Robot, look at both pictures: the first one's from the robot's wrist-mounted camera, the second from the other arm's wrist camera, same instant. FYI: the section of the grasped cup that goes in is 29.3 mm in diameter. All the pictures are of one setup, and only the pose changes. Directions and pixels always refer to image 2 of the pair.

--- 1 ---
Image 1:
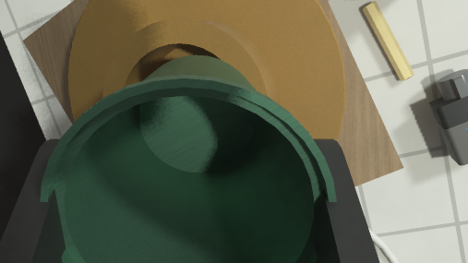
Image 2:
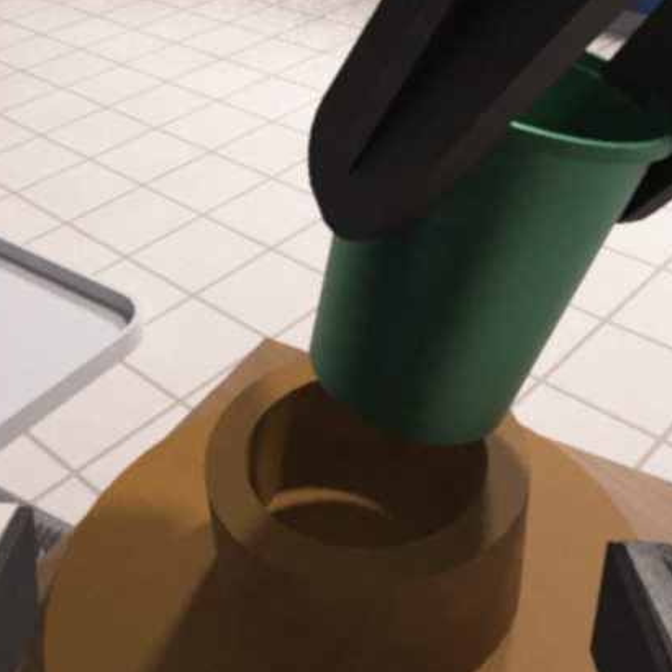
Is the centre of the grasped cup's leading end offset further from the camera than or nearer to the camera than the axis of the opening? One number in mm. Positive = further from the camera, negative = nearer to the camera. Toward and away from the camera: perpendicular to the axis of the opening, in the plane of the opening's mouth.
4.8
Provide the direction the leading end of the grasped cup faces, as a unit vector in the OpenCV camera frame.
[-0.24, 0.85, 0.48]

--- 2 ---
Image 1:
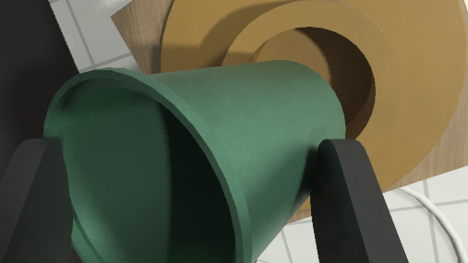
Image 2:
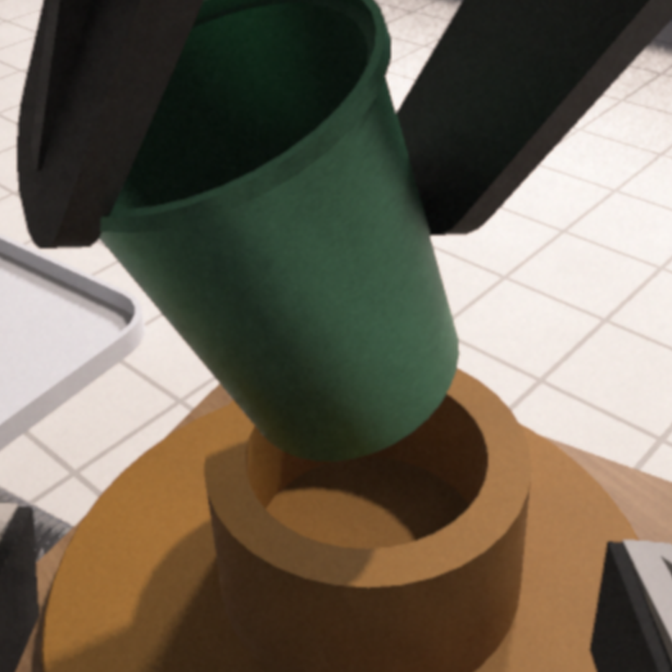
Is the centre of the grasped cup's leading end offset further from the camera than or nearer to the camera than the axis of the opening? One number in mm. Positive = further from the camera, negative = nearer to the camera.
-3.3
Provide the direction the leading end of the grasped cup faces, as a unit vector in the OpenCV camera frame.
[0.35, 0.71, 0.61]
